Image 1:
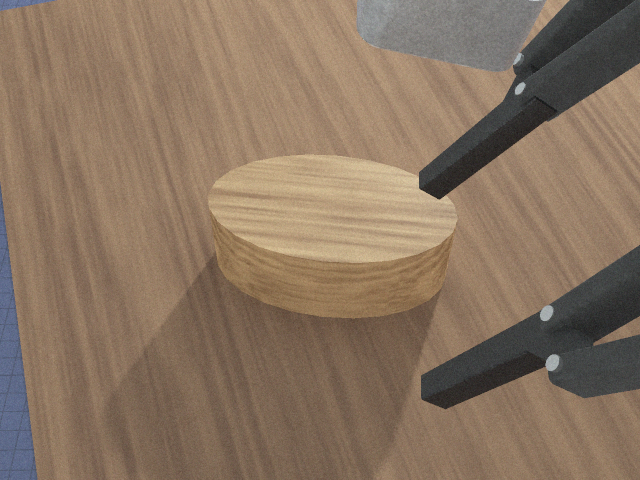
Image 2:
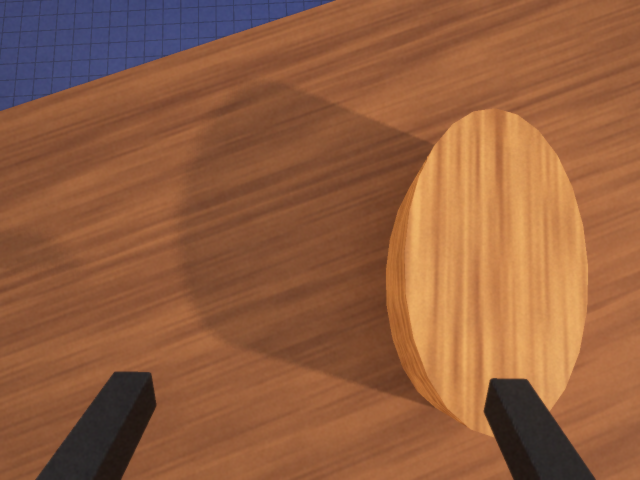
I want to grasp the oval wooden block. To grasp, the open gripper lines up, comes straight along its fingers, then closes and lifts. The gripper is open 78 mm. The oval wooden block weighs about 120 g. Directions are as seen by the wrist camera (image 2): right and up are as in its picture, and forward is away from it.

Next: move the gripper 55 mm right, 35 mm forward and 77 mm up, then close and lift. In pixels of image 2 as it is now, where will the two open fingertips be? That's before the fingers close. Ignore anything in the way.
(371, 106) and (620, 109)

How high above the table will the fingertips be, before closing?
52 mm

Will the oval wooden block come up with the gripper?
No.
